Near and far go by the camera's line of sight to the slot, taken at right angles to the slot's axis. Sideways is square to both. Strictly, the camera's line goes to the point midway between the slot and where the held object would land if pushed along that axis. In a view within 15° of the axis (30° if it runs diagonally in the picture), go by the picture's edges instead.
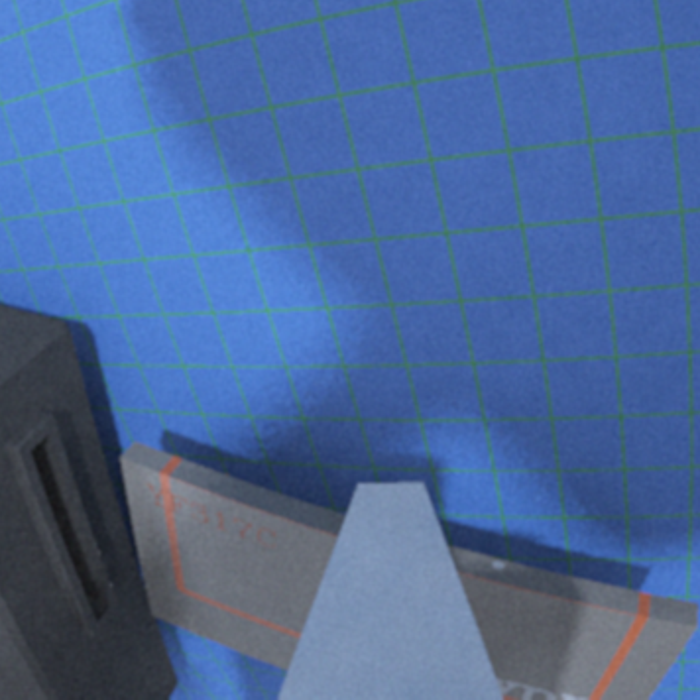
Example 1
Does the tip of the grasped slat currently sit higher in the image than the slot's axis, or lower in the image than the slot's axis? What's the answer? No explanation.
higher

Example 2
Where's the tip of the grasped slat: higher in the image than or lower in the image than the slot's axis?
higher

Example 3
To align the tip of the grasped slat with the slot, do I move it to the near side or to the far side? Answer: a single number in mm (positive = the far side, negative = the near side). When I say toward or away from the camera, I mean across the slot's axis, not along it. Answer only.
-5.1

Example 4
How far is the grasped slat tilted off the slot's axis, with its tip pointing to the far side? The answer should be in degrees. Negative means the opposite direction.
-5

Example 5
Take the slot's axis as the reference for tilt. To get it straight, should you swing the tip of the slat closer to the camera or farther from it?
farther

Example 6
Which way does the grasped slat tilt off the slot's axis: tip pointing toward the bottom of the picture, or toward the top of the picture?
up

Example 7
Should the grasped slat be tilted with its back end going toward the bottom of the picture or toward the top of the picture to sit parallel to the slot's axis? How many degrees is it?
up, 3°
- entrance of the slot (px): (73, 538)
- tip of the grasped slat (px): (142, 537)
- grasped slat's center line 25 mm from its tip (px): (302, 599)
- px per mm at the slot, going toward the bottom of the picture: 6.8
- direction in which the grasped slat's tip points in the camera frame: [-0.94, -0.21, 0.27]
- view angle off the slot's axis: 56°
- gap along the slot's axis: 7.7 mm
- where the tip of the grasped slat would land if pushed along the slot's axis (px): (99, 521)
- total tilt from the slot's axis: 6°
